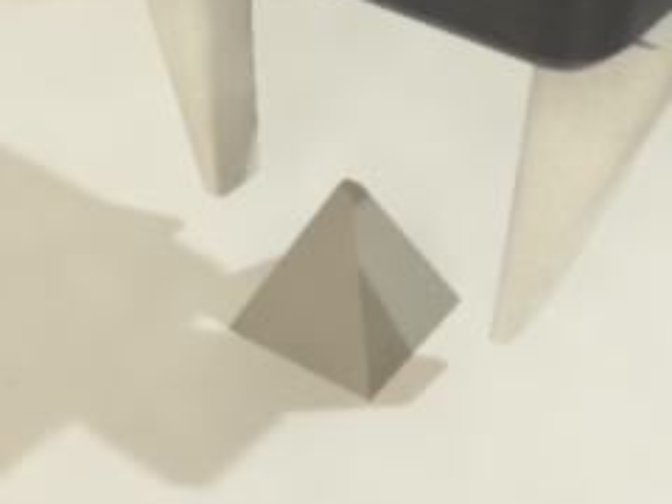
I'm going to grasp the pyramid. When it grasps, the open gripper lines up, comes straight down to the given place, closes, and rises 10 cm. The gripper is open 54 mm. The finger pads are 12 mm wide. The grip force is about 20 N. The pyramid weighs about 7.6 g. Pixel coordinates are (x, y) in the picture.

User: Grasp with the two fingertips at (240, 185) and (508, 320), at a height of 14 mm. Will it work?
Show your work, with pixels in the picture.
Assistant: Way in: clear.
The fingers overlap it by 13 mm from their tips.
Width at the pads: 15 mm
Once gripped, the pads press on it about 25° from head-on.
Weight: about 7.6 g
Center of mass: (346, 281), 2 mm horizontally from the middle of where it's gripped
The pads can hold that.
Answer: Yes.
